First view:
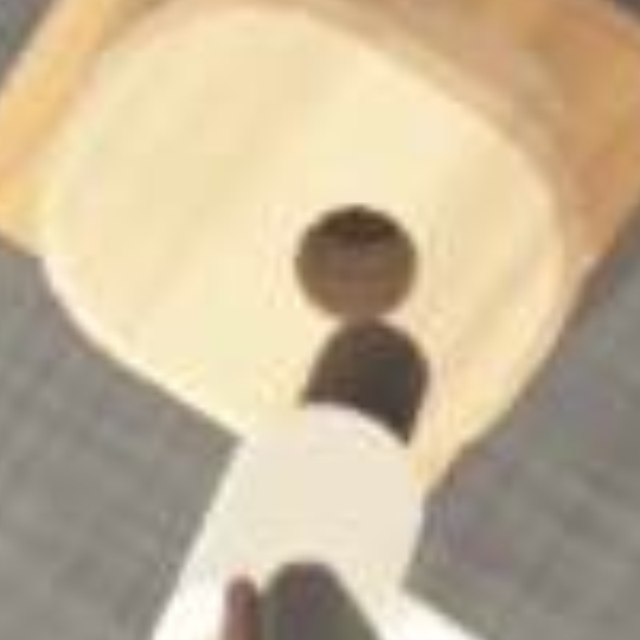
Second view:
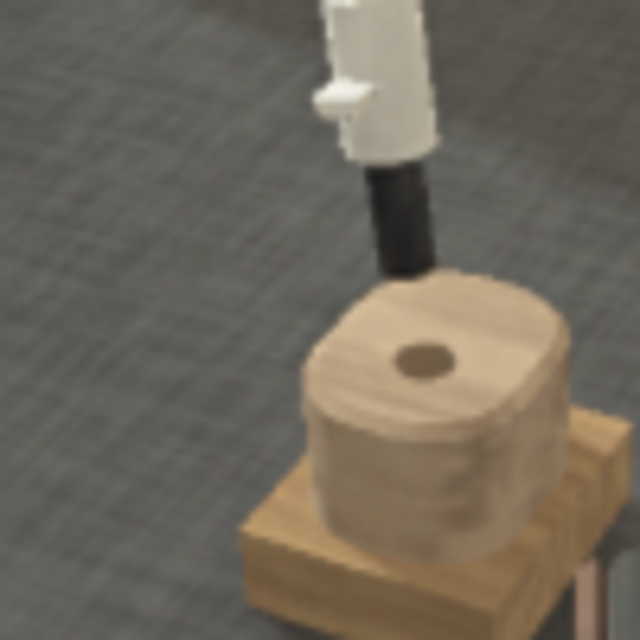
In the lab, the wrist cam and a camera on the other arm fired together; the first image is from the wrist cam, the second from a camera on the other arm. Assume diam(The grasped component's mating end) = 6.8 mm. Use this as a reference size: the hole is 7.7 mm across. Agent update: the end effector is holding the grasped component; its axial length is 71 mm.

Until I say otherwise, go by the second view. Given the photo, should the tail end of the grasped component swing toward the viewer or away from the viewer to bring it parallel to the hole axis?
toward

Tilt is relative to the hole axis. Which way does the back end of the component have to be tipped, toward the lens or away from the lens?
Toward the lens

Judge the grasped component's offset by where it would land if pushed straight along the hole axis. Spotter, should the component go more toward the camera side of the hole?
No

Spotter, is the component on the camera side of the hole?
Yes

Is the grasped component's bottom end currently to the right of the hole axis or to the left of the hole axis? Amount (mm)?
left, 2 mm

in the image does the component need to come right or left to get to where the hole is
right

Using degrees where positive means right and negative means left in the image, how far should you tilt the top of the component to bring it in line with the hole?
6°

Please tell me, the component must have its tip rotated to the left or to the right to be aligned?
To the left.
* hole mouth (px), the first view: (357, 265)
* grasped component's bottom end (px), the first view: (373, 369)
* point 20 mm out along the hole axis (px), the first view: (349, 379)
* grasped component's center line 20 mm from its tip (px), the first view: (311, 532)
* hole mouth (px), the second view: (425, 360)
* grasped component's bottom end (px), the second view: (408, 270)
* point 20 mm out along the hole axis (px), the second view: (421, 217)
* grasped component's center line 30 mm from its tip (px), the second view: (374, 25)
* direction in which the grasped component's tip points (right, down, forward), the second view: [0.11, 0.89, 0.45]
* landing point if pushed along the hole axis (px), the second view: (411, 367)
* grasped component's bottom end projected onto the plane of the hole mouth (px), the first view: (377, 292)
